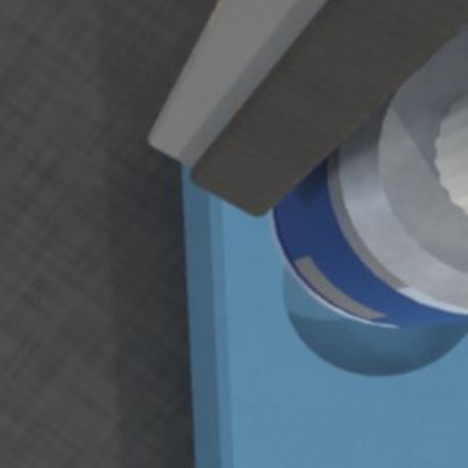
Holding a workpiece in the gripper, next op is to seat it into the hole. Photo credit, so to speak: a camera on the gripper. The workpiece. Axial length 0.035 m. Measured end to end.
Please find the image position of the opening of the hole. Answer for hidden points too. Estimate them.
(381, 283)
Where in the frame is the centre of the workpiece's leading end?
(394, 204)
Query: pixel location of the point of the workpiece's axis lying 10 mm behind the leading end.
(442, 183)
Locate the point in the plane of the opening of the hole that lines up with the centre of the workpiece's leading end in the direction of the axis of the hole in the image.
(252, 248)
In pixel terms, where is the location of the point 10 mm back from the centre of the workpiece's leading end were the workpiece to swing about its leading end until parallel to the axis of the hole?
(444, 188)
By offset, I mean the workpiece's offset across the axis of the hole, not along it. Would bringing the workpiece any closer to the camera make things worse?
Yes
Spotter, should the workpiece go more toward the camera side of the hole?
No
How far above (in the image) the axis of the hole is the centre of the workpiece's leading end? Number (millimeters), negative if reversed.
+8
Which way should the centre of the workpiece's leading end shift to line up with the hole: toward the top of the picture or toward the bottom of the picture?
down
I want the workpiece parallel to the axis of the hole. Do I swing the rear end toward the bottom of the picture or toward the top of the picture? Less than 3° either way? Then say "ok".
ok
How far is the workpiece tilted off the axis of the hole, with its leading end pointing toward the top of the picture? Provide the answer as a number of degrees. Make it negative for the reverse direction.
-2
